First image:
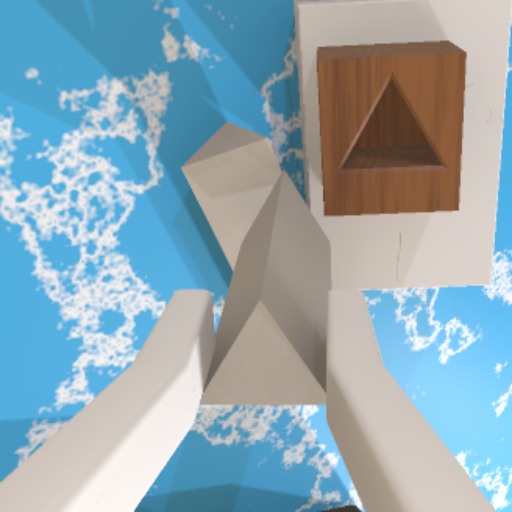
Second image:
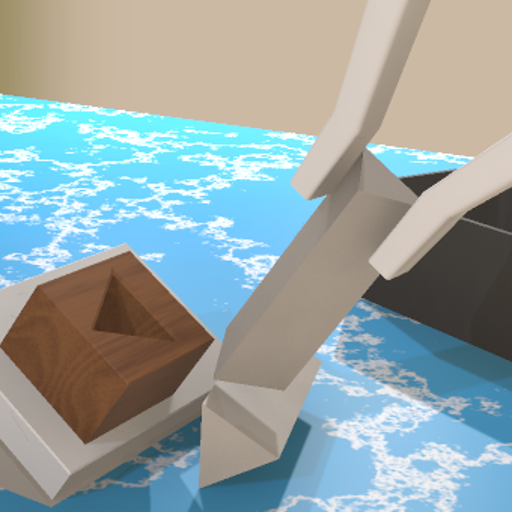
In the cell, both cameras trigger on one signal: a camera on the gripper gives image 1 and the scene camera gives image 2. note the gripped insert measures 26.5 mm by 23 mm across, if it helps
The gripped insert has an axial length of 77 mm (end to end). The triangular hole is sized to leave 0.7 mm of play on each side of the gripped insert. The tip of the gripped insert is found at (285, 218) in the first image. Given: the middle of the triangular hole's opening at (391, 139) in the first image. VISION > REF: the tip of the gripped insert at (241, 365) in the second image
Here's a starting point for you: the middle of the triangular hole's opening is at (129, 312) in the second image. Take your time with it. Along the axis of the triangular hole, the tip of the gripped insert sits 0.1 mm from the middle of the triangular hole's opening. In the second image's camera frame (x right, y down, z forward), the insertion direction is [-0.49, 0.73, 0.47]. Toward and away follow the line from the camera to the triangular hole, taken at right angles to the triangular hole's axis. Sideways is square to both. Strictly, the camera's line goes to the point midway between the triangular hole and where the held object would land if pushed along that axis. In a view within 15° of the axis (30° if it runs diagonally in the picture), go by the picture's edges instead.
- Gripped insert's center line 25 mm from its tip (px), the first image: (280, 254)
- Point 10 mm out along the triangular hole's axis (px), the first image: (395, 149)
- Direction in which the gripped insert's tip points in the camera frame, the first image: [0.00, -0.43, 0.90]
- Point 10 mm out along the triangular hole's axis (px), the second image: (145, 289)
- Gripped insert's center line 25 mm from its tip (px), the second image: (284, 309)
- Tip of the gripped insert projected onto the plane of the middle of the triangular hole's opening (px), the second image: (241, 365)
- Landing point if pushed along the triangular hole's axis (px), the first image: (285, 218)
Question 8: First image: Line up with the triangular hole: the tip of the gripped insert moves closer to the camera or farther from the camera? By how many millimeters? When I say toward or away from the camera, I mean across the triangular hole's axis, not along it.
22 mm closer
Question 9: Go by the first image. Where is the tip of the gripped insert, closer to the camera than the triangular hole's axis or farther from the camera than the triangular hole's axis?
Farther
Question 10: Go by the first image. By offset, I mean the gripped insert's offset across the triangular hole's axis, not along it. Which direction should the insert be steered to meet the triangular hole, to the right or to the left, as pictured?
It should be steered to the right.
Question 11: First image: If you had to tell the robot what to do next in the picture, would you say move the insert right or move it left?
I'd say move it right.
